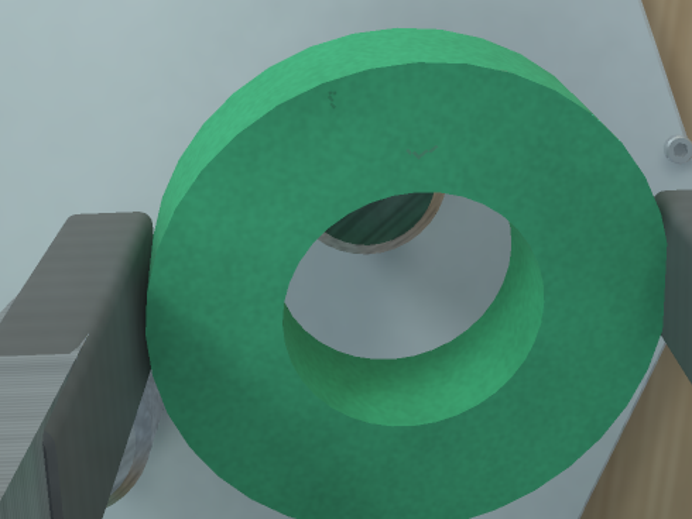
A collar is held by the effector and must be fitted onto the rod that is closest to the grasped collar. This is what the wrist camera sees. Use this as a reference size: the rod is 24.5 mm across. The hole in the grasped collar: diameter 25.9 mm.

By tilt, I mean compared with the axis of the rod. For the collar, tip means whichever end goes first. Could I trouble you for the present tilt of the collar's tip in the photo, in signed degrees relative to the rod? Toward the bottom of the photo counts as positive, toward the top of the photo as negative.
-13°
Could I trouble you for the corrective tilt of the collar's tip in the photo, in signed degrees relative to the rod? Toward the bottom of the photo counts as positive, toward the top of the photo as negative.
+13°
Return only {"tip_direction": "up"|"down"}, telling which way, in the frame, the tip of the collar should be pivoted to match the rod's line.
{"tip_direction": "down"}
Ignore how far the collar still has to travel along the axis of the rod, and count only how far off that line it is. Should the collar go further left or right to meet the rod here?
left
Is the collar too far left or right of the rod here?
right
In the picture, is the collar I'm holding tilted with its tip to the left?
Yes
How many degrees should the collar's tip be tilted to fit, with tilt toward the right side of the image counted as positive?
5°
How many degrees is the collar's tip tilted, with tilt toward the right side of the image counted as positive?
-5°
